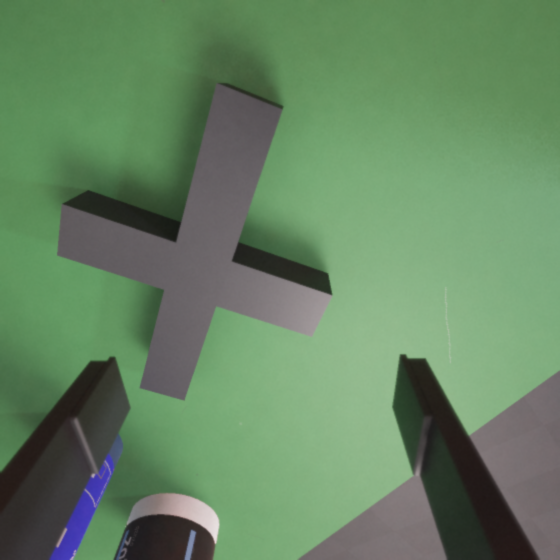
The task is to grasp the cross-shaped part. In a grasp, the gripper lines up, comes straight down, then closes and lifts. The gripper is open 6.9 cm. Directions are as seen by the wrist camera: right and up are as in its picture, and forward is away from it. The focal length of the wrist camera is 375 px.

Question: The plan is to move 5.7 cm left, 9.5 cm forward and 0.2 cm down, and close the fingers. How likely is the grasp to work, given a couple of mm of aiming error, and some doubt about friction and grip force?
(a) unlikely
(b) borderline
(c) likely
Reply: c
